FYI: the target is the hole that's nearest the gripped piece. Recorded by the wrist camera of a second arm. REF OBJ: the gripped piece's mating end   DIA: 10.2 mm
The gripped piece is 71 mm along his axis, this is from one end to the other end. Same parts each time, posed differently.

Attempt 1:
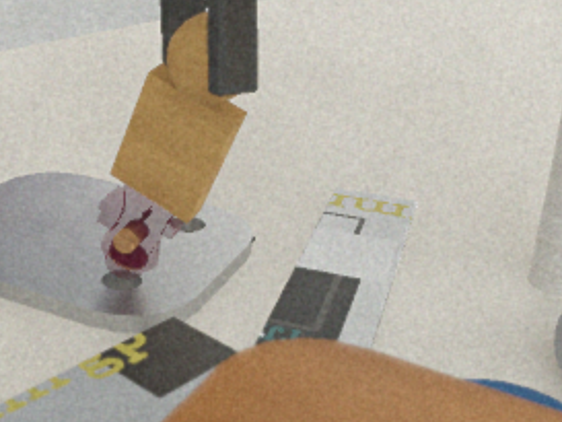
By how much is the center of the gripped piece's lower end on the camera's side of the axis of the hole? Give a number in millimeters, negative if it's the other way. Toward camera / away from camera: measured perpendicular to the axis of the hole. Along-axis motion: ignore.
-1.7
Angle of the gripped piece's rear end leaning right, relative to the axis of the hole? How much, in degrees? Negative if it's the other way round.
+17
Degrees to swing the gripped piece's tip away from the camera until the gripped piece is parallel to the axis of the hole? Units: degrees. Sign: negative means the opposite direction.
-14
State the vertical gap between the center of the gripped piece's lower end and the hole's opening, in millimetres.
3.3 mm

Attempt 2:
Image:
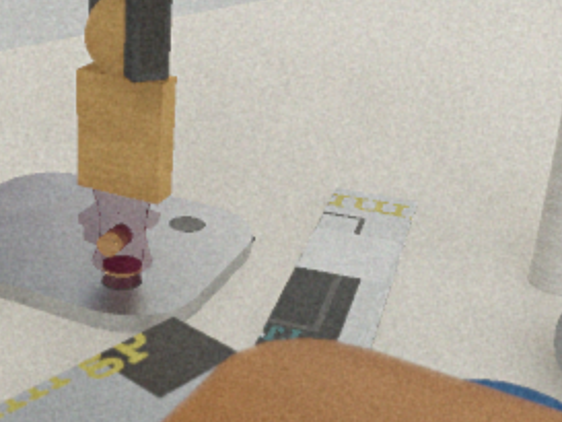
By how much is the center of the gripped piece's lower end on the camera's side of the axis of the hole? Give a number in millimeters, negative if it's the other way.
0.0
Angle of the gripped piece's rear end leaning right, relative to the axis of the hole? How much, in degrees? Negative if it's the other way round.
0
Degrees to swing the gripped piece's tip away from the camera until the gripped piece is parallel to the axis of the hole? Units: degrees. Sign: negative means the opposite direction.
0
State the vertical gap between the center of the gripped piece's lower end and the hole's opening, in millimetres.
0.3 mm
